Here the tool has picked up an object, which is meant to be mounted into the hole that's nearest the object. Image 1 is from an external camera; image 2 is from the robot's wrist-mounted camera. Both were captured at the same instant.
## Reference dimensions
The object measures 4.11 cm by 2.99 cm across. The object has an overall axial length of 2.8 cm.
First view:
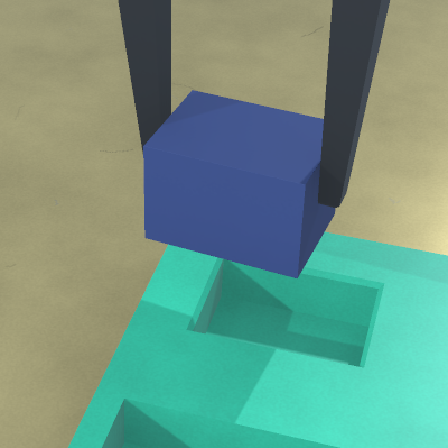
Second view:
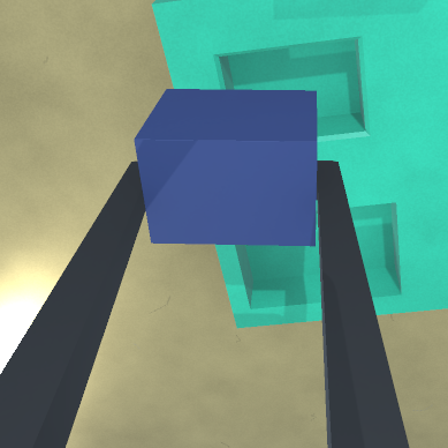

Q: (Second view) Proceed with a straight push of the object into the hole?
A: No. Twist the object 8° anticlockwise, as seen from its back end. Move the object 14.1 mm to the right and 3.5 mm nearer to the camera. Then push it straight in.
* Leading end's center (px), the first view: (241,226)
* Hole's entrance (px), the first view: (288,305)
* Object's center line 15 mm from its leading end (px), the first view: (243,177)
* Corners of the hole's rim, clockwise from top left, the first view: (223,254), (379,285), (359,363), (192,327)
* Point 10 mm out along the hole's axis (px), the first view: (291,276)
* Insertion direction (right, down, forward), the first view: [-0.03, 0.78, 0.62]
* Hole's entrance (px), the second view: (294,97)
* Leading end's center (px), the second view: (243,137)
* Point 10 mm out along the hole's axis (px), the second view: (294,110)
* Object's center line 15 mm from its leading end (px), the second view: (236,166)
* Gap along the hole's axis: 23.1 mm
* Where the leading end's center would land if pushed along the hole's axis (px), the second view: (250,102)
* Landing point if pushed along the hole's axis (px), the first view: (235,294)
